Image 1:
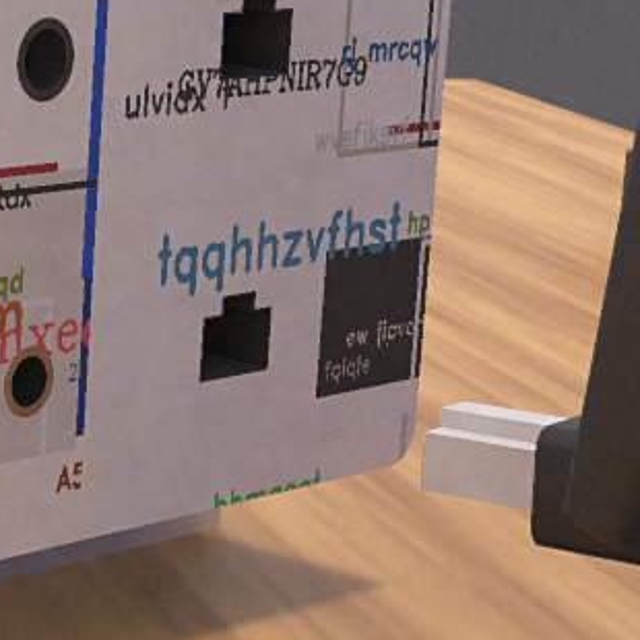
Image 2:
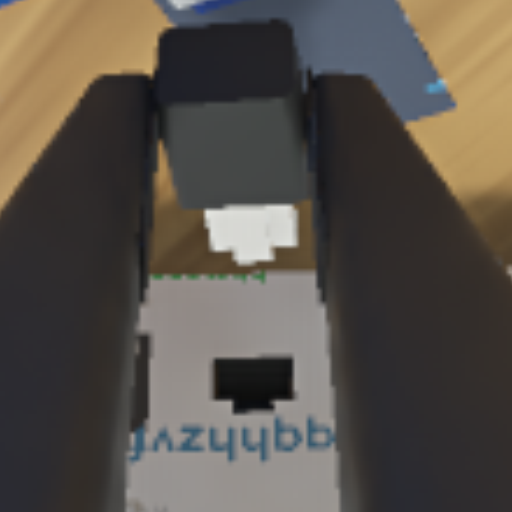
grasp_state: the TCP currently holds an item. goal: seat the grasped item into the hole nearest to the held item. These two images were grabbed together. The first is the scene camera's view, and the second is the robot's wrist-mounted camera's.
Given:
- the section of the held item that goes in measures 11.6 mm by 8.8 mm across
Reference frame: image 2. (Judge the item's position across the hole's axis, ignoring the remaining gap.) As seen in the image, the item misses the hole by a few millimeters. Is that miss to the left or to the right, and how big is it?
To the right, 1 mm
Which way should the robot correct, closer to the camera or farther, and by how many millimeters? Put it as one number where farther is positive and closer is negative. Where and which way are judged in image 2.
-7 mm
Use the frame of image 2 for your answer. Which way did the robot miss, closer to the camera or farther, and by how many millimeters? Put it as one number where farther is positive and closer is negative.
+7 mm
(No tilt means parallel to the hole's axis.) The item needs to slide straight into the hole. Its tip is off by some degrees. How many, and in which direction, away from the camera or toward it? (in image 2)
2 degrees, away from the camera.
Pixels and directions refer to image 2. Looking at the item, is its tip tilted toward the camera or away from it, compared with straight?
away
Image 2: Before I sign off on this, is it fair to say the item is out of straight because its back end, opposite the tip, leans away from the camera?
No
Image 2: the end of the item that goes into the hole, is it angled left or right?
right
